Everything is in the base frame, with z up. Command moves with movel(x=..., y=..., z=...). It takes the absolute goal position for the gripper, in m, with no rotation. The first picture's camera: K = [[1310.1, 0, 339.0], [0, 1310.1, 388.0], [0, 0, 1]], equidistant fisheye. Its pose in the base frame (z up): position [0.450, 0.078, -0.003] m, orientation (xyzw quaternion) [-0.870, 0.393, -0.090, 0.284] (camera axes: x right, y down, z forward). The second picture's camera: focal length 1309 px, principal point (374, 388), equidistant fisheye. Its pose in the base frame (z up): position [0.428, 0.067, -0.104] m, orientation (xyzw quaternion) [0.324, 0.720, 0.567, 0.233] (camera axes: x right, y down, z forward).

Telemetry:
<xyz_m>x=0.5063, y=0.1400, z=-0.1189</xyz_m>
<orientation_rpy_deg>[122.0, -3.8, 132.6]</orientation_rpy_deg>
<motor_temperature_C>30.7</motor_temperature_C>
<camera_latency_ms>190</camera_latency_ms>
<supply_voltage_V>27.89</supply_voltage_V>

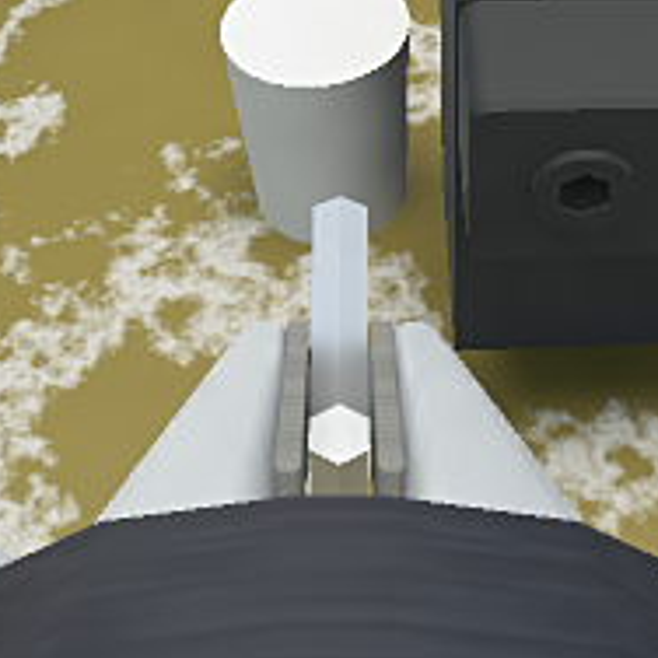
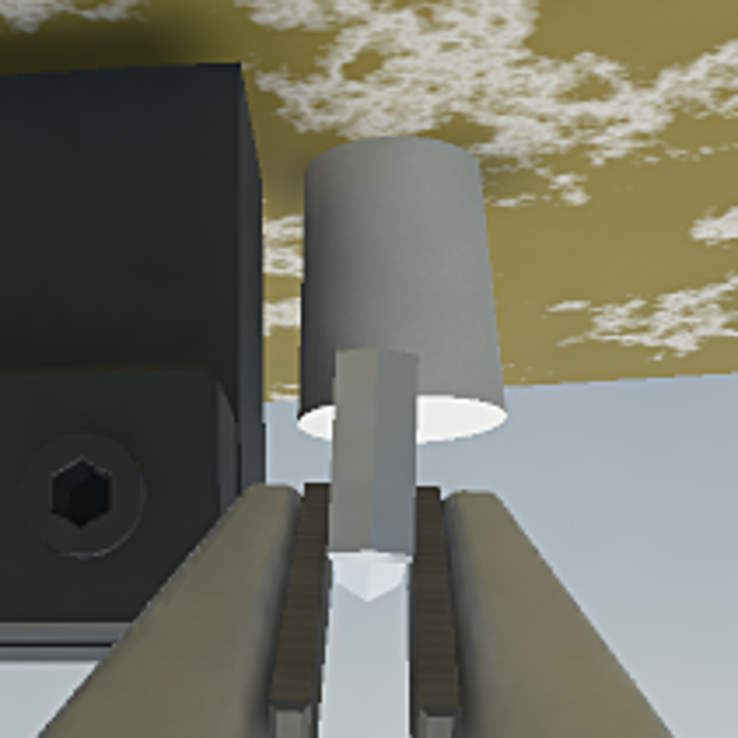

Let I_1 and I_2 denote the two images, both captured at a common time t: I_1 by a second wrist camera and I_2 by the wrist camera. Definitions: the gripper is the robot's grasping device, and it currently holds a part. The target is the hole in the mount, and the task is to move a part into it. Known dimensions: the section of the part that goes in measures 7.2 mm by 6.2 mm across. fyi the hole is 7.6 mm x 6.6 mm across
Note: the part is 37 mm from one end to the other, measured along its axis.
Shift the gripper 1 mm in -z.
movel(x=0.5063, y=0.1400, z=-0.1199)
